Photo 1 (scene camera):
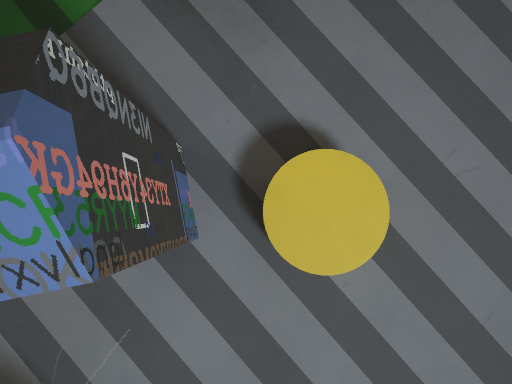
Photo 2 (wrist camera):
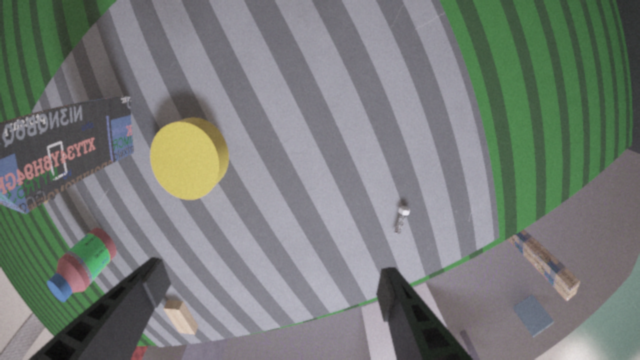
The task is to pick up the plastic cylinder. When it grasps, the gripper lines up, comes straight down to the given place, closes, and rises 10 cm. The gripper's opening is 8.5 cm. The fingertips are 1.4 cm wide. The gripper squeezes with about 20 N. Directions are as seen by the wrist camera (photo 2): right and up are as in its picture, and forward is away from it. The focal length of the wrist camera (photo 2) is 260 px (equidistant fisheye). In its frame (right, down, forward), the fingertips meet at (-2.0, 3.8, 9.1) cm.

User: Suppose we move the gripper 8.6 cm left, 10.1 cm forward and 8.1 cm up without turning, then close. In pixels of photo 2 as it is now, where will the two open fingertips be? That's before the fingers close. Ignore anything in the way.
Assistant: (149, 130) and (237, 125)

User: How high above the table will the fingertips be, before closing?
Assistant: 0.7 cm

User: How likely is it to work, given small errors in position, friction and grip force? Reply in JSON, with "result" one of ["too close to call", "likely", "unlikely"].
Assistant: {"result": "too close to call"}

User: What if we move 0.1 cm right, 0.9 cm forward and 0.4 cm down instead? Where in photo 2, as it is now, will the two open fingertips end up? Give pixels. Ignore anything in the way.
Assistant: (181, 274) and (376, 281)

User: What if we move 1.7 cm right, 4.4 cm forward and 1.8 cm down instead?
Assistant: (238, 279) and (389, 280)

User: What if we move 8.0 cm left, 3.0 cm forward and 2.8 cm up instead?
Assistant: (93, 195) and (205, 200)

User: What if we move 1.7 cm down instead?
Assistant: (173, 308) and (375, 319)
